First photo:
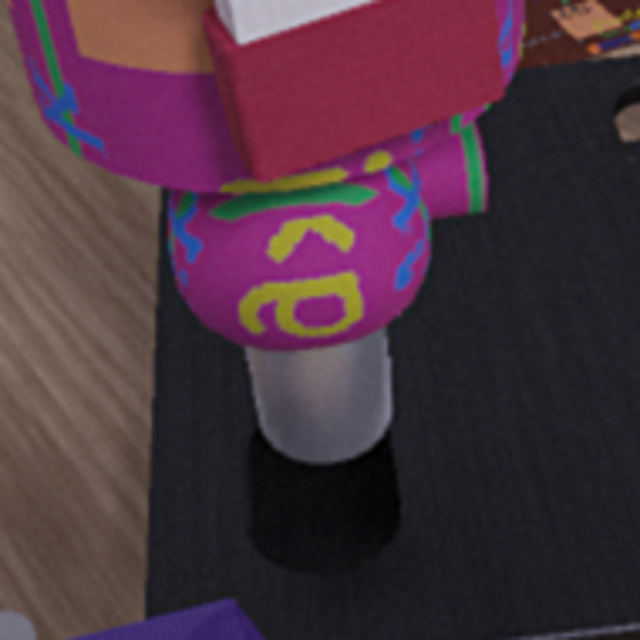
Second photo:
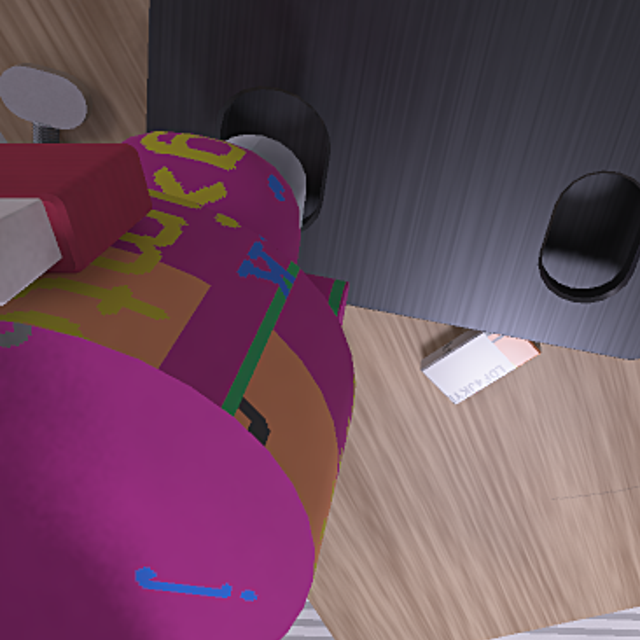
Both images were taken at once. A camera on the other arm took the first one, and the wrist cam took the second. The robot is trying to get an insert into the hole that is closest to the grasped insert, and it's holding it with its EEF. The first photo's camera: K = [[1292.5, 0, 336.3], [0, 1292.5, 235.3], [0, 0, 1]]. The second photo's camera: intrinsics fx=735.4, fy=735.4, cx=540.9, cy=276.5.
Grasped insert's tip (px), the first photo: (323, 385)
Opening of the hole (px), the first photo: (321, 473)
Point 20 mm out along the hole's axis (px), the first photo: (308, 384)
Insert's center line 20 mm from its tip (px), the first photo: (309, 283)
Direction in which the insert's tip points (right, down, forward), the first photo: [0.09, 0.77, 0.64]
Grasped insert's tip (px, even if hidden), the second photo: (257, 203)
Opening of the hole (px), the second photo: (270, 166)
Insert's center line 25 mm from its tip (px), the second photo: (220, 260)
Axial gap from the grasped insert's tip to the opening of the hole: 19.5 mm
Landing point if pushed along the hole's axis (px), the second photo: (280, 168)
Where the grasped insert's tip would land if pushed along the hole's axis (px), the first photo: (335, 471)

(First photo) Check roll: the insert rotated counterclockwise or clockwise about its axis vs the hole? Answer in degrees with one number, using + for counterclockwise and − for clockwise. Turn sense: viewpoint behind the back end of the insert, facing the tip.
0

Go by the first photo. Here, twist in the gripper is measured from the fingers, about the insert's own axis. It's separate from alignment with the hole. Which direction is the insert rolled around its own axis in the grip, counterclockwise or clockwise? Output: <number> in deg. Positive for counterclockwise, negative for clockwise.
-16

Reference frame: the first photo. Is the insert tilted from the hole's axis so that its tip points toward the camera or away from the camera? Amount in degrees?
0°

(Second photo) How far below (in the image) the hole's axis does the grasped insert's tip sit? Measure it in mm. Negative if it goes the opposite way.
+0.6
